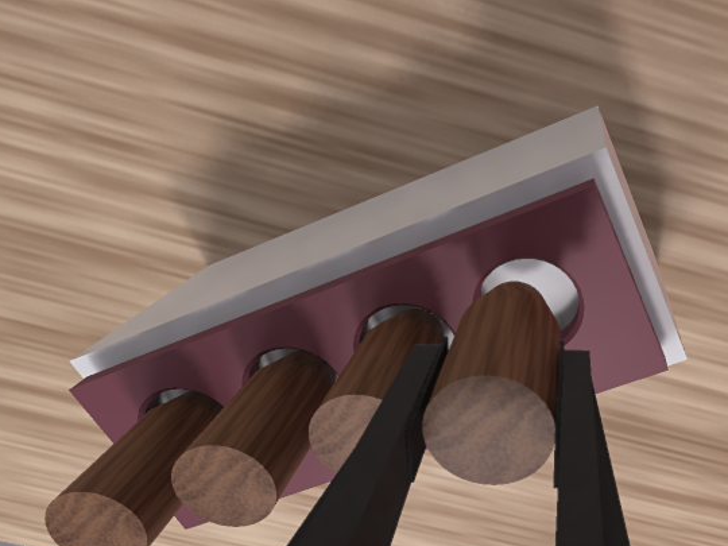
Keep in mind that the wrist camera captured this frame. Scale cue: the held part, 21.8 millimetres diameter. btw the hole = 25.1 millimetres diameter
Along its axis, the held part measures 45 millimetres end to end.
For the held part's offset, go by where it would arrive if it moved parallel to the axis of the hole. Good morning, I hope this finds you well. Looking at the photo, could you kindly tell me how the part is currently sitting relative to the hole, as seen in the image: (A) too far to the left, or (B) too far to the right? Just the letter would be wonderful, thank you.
A
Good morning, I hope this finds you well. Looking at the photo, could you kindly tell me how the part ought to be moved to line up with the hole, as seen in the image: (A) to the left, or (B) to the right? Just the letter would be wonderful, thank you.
B
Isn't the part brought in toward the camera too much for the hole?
Yes
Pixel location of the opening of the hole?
[528, 308]
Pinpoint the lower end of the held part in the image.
[515, 310]
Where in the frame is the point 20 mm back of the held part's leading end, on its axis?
[505, 354]
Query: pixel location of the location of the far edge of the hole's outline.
[519, 351]
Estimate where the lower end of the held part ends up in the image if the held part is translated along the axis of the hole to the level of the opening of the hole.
[518, 295]
